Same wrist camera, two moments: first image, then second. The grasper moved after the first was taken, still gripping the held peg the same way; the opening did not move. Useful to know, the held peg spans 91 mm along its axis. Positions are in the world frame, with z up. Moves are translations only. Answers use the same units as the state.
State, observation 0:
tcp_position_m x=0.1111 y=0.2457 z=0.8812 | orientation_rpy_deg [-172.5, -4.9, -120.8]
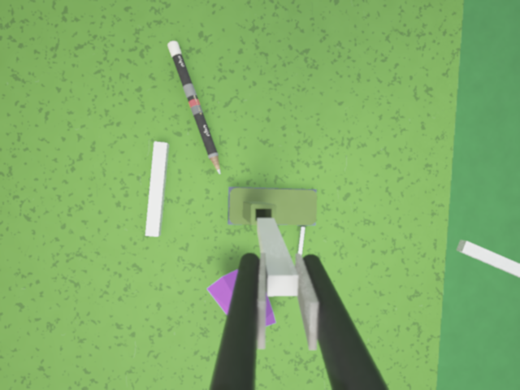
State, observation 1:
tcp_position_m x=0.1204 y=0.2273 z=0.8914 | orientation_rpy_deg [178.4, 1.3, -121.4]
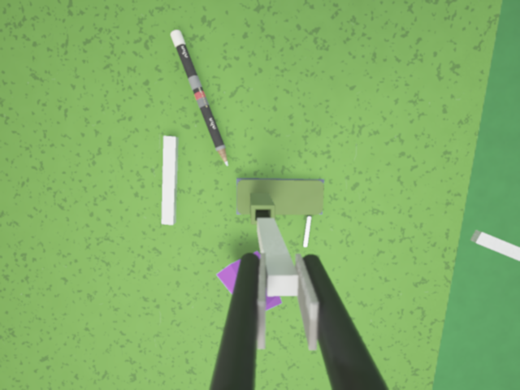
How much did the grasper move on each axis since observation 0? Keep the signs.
x=0.0093 y=-0.0184 z=0.0102

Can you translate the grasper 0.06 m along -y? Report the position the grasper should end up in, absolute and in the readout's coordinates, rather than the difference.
x=0.1204 y=0.1673 z=0.8914
